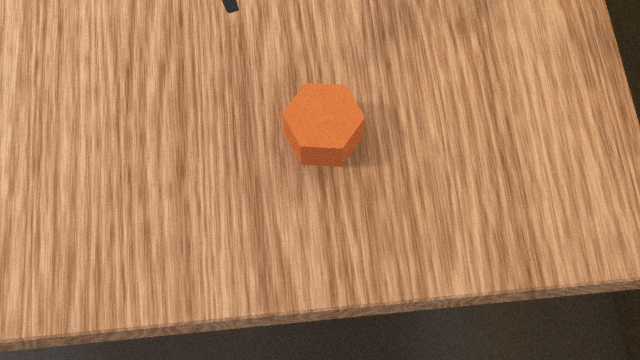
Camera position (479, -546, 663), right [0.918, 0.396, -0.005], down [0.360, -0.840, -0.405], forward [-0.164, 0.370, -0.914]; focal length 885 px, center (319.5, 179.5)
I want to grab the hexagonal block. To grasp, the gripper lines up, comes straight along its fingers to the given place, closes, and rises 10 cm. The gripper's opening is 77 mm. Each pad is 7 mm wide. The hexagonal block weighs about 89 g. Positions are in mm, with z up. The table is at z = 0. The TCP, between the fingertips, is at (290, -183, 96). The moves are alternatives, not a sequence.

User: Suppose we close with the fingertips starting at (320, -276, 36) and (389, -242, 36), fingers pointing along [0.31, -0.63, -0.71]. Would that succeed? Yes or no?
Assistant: No

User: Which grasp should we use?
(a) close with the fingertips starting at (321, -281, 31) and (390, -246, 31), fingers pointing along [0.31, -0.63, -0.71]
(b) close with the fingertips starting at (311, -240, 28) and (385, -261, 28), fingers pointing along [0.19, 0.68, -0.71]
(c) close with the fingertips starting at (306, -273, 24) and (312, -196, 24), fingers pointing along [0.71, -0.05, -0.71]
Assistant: (b)

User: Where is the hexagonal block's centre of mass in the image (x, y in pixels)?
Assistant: (323, 125)
